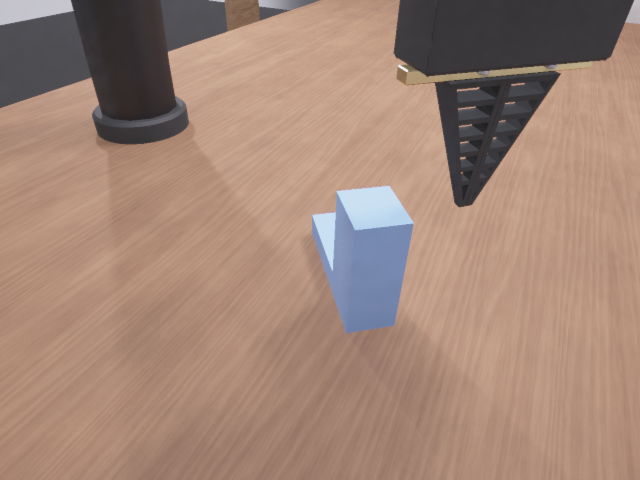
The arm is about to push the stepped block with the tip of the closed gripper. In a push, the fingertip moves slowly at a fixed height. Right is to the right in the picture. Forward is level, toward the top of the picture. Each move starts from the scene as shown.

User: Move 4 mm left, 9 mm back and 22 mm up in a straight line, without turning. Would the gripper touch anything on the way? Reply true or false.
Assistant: false

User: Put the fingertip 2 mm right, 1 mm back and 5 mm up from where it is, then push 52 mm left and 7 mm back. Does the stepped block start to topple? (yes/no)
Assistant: yes

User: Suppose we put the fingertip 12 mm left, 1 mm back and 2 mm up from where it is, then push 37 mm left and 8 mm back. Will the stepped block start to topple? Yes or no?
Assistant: Yes
